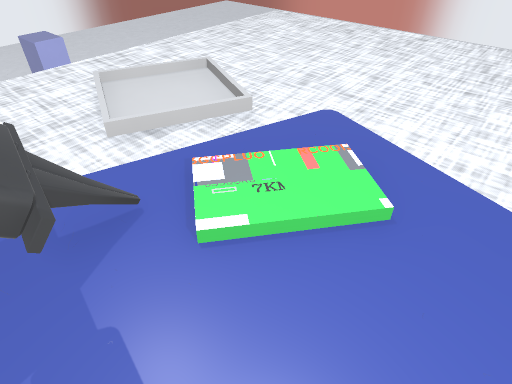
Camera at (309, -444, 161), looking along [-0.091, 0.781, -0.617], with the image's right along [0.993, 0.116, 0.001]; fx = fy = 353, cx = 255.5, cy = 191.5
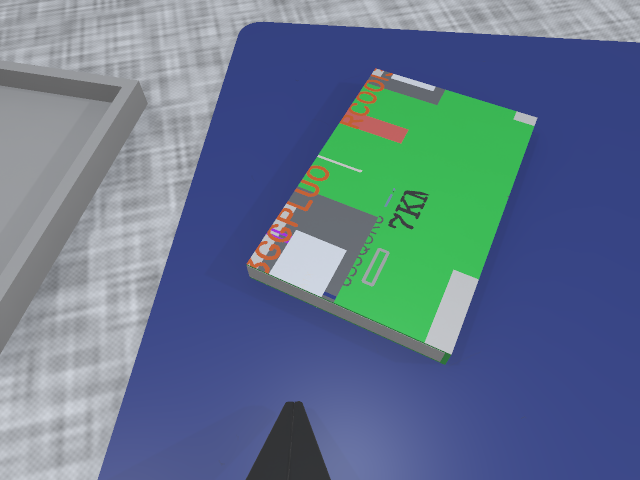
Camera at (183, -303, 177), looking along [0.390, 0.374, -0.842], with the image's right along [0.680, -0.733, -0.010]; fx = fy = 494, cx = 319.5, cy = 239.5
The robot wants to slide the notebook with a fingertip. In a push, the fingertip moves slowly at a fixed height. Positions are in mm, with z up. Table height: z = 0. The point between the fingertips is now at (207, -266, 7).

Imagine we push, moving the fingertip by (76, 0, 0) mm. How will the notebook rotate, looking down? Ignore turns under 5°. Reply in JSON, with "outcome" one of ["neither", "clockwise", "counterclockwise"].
{"outcome": "counterclockwise"}
